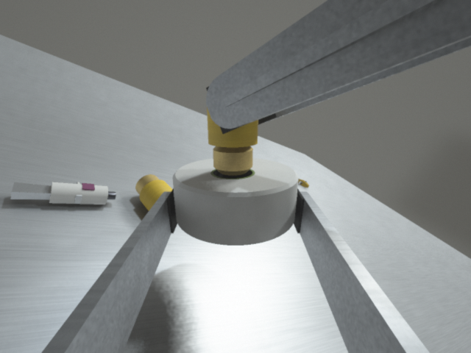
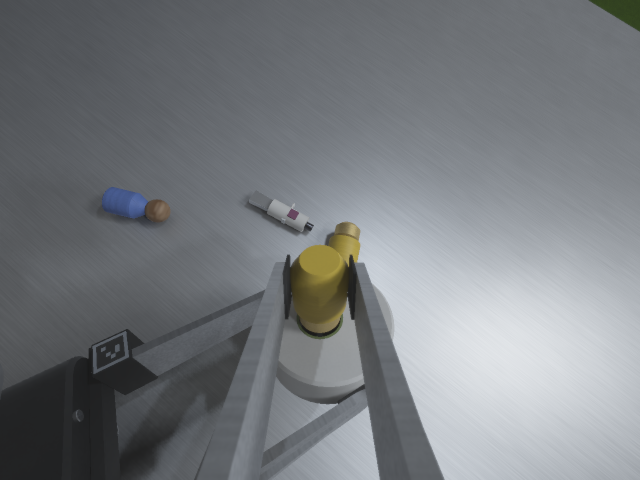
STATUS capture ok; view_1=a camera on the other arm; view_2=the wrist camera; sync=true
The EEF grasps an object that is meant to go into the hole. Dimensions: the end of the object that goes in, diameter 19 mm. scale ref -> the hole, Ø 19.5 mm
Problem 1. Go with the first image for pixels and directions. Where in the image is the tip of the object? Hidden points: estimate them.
(233, 171)

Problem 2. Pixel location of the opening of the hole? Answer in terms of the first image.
(232, 172)

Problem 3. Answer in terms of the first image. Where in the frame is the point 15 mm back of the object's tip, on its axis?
(232, 140)

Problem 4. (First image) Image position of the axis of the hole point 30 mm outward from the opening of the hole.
(232, 108)

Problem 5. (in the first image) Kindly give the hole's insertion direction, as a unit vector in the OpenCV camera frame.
[0.00, 0.95, 0.31]

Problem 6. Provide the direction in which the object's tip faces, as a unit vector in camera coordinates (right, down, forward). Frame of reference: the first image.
[0.00, 0.95, 0.31]

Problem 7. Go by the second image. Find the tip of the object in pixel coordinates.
(319, 316)

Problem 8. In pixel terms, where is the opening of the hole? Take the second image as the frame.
(319, 317)

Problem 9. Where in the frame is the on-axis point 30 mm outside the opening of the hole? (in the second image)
(319, 277)

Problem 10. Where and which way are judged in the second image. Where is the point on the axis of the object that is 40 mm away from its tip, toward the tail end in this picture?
(319, 259)

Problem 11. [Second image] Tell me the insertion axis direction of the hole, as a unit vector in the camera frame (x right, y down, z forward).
[0.00, 0.71, 0.71]

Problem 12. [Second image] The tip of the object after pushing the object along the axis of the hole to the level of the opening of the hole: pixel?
(319, 317)

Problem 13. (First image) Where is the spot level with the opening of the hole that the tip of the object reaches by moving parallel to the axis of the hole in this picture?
(233, 172)

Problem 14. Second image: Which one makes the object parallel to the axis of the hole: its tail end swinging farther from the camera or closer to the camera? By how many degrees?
0°

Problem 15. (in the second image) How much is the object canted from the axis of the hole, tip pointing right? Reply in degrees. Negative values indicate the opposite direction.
0

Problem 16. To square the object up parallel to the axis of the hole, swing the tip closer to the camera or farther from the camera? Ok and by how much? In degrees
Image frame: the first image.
0°
